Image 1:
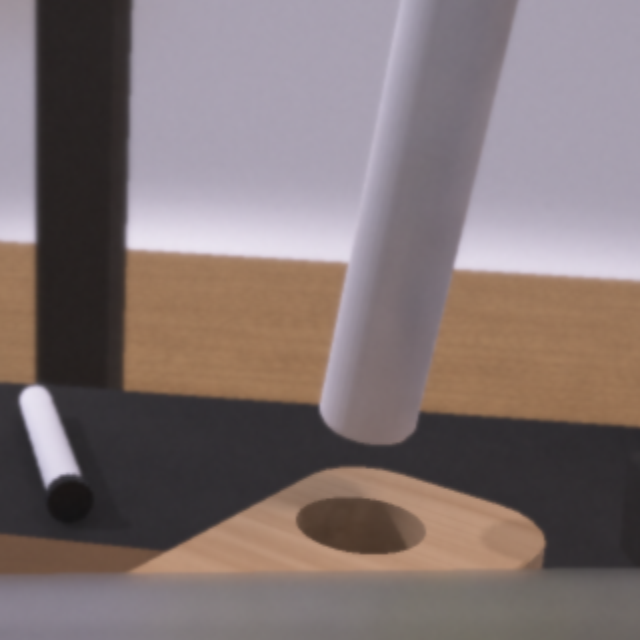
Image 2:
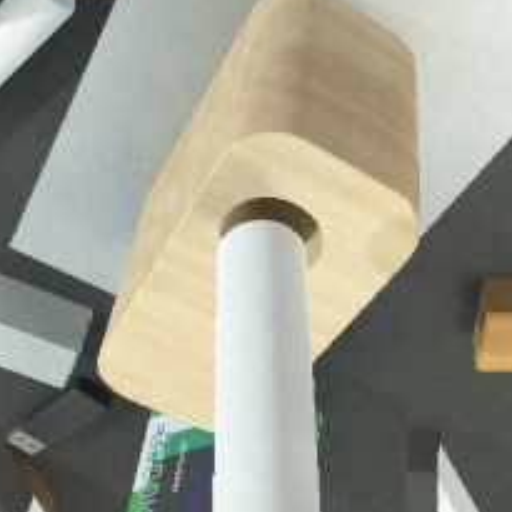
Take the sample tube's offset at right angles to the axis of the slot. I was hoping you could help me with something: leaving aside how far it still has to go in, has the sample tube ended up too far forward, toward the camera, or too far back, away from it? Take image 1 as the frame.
back

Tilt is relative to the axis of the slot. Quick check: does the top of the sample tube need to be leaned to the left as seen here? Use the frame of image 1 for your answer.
Yes.

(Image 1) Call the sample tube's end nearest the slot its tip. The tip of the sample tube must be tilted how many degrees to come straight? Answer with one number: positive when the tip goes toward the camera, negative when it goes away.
+7°
